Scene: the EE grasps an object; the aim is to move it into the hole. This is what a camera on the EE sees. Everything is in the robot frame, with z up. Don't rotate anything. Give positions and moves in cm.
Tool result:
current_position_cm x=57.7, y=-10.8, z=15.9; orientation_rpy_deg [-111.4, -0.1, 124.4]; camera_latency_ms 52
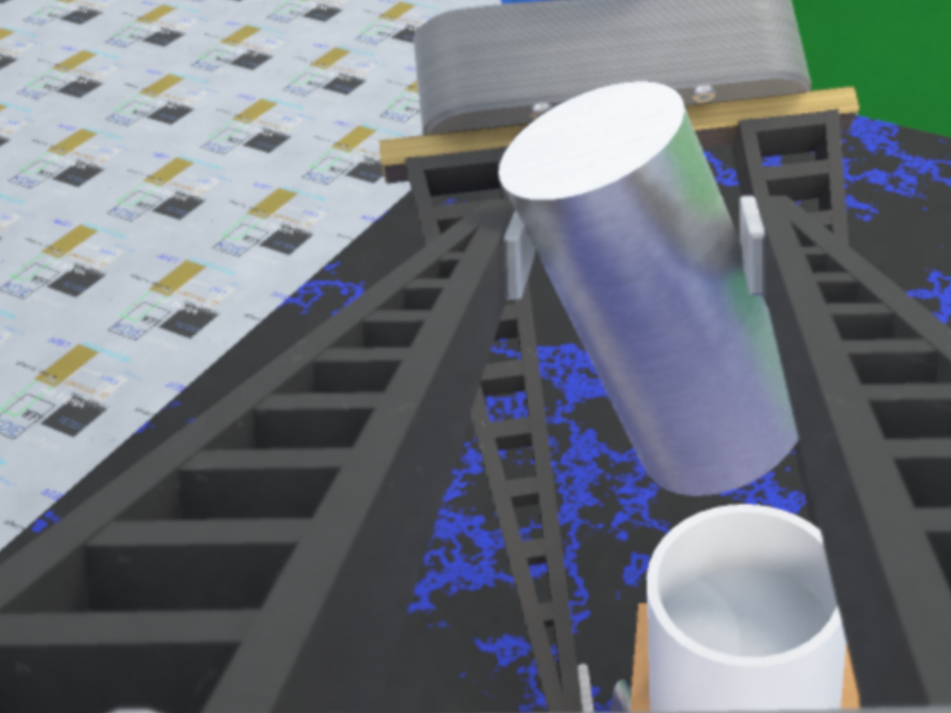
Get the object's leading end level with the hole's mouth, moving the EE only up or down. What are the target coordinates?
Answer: x=57.7, y=-10.8, z=13.3
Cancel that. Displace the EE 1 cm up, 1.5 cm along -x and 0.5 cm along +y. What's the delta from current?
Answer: x=-1.5, y=0.5, z=1.0
